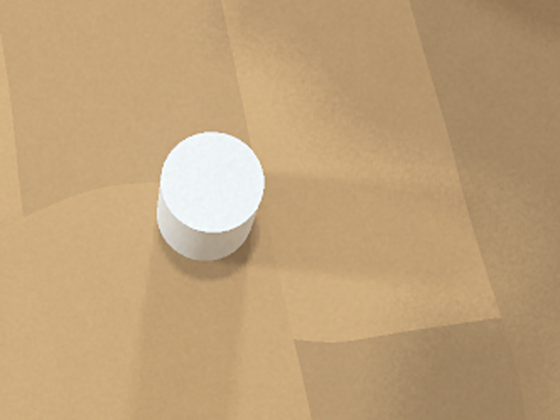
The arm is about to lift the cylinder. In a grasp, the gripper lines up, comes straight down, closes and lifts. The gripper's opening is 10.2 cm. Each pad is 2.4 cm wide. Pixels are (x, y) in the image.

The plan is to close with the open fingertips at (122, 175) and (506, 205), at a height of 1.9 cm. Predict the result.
It's held firmly, and lifts cleanly.
